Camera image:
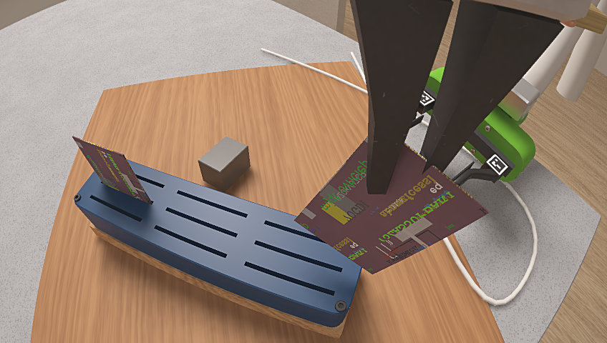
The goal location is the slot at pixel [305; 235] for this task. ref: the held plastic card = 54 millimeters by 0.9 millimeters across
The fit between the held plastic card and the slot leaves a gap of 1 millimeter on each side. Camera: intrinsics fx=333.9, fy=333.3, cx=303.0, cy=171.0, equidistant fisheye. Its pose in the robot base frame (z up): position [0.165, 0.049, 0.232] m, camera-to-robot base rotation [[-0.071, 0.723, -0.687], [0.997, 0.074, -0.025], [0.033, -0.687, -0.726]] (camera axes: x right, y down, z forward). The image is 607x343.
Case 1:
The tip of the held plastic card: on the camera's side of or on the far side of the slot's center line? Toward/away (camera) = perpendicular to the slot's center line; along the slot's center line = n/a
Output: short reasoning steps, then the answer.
Tip at (334, 248), slot at (305, 235)
Gap along the axis ≈ 19.4 mm
Pushed straight in, it lands at (331, 261)
Its miss has a component of 24.1 px towards the camera
Scale that way ≈ 1.47 px/mm
Offset = 24.1 / 1.47 = 16.4 mm
Answer: camera's side
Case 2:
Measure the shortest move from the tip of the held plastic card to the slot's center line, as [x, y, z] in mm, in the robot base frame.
[-17.0, -16.6, 1.1]
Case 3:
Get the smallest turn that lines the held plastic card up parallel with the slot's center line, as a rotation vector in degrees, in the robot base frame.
[21, -5, -2]
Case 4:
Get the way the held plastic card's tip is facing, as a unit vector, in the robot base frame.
[-0.16, -0.34, -0.93]
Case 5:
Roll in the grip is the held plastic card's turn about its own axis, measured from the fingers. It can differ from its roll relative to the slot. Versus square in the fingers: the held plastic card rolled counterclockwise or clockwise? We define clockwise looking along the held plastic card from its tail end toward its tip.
clockwise
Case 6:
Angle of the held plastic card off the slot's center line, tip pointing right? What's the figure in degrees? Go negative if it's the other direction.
-21
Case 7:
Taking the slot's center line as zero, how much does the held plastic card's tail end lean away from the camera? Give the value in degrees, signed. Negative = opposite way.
-4
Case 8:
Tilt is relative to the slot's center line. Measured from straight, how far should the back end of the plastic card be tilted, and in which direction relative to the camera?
4°, away from the camera
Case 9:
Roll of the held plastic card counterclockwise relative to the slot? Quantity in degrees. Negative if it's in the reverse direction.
-9
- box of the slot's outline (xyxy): [263, 220, 349, 250]
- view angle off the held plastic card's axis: 32 degrees
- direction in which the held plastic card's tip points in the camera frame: [-0.36, 0.49, 0.79]
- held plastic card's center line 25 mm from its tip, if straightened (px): (338, 225)
